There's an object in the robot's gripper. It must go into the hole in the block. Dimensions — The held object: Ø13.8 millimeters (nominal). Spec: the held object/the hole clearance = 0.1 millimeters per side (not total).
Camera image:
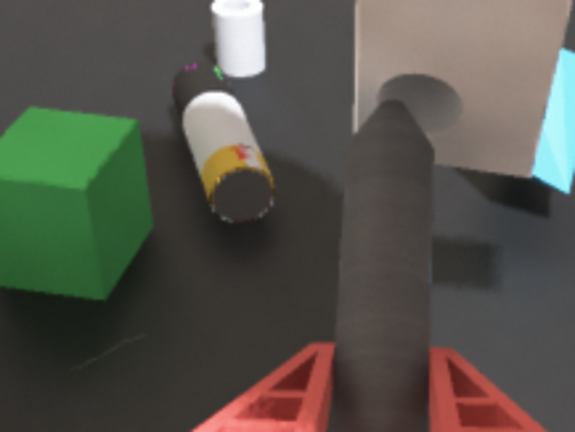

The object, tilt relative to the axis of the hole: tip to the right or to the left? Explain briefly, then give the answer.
Tip at [392, 106]
50 mm back along its center line: [379, 404]
If it were straight, that would be at [336, 378]
The difference has a component of 48.2 px to the right
At about 7.24 px/mm, that's 48.2 / 7.24 = 6.7 mm
Its rear end leans asin(6.7 / 50) = 8° that way, so its tip points to the left
Final answer: Left
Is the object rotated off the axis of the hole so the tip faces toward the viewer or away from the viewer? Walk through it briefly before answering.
If it were straight, the object would be seen about 48° from end-on
It's seen about 57° from end-on
Its rear end leans 57 - 48 = 9° away from the viewer, so its tip points toward the viewer
Final answer: Toward
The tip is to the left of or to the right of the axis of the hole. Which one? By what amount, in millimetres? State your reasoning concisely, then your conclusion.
Tip at [392, 106], hole at [419, 104]
Gap along the axis ≈ 1.0 mm
Pushed straight in, it lands at [393, 101]
Its miss has a component of 26.5 px to the left
Scale that way ≈ 6.21 px/mm
Offset = 26.5 / 6.21 = 4.3 mm
Final answer: 4.3 mm left
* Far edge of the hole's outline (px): [413, 132]
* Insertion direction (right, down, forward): [0.12, -0.82, 0.56]
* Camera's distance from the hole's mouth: 17.7 cm
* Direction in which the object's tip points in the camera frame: [0.01, -0.91, 0.42]
